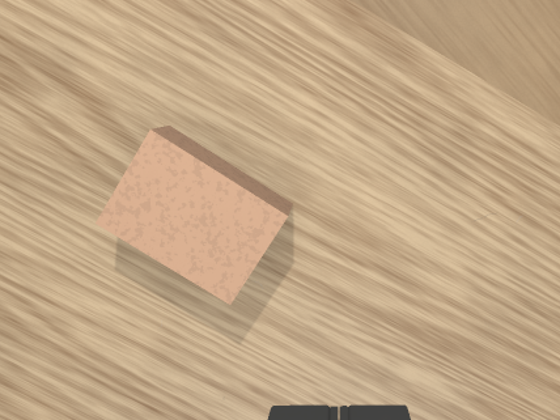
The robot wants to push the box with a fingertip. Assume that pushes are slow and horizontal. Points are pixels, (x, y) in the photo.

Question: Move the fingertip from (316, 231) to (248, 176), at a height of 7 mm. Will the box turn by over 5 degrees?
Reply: Yes.
